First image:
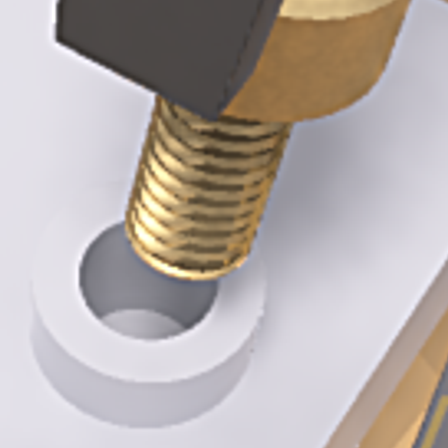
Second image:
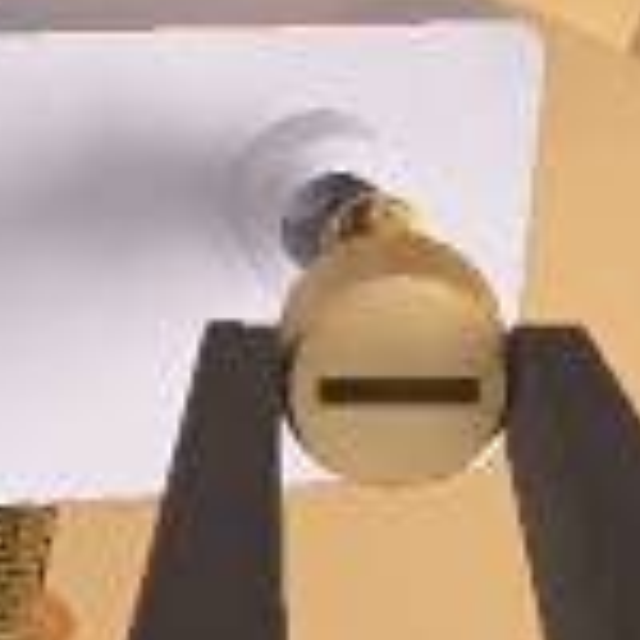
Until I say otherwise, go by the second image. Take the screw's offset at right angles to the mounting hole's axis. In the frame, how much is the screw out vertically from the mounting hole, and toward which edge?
3.6 mm, toward the top edge
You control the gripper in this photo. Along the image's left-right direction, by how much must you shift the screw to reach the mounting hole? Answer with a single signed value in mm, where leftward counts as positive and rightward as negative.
+1.2 mm
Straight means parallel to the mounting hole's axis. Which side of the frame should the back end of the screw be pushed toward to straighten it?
Right
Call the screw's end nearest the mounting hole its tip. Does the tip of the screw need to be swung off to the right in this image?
No.
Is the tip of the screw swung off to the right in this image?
Yes.
